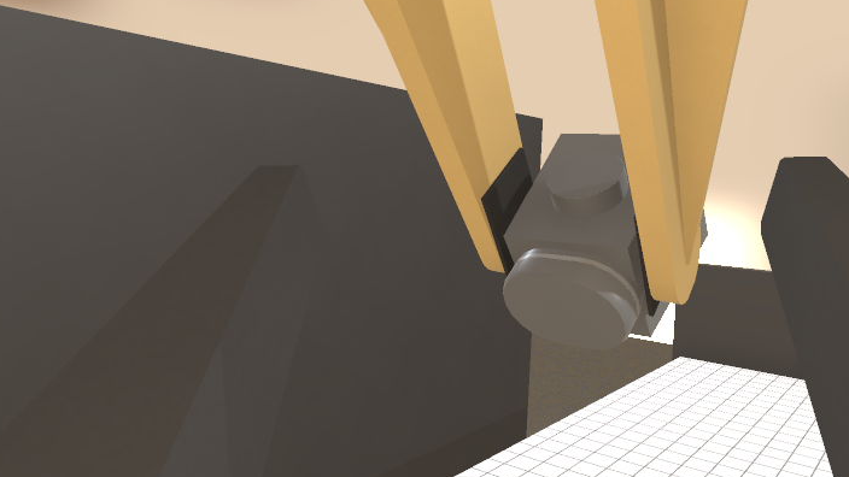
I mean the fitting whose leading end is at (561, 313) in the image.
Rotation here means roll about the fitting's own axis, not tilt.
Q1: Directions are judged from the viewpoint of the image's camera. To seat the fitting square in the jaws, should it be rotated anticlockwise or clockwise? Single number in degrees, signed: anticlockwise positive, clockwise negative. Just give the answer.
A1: -4
